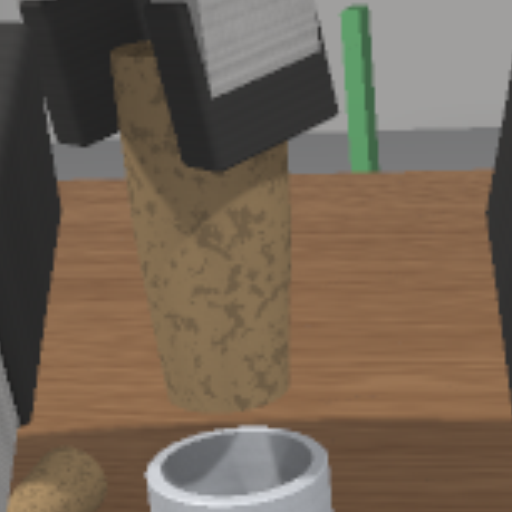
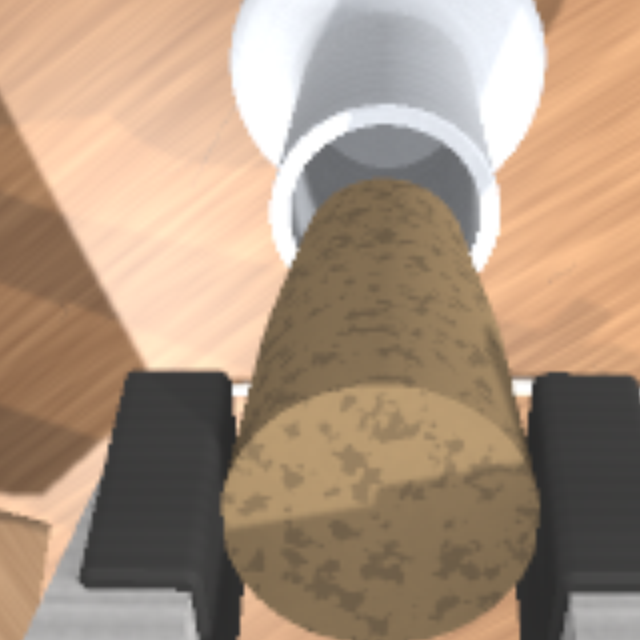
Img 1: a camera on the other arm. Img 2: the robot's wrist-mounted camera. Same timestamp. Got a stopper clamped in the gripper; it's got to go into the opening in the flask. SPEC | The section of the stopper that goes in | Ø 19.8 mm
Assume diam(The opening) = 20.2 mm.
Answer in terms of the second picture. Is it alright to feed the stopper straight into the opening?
Yes. It's lined up and straight, so guide it straight in.
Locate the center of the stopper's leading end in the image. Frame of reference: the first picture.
(228, 389)
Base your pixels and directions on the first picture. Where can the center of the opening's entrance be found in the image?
(236, 462)
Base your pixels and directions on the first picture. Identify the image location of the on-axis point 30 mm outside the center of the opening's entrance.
(214, 245)
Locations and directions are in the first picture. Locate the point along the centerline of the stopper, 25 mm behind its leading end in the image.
(210, 202)
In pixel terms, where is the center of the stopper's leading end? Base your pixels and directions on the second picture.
(383, 254)
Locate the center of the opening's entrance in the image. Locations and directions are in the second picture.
(385, 215)
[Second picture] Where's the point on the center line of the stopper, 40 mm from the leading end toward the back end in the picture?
(380, 482)
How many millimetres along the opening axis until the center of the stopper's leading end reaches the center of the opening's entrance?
10 mm
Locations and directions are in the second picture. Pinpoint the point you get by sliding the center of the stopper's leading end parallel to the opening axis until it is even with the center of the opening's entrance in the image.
(384, 215)
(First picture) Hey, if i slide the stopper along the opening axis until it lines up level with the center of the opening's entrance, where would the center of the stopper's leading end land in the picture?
(236, 462)
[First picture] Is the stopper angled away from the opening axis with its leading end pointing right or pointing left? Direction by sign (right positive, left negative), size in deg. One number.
0
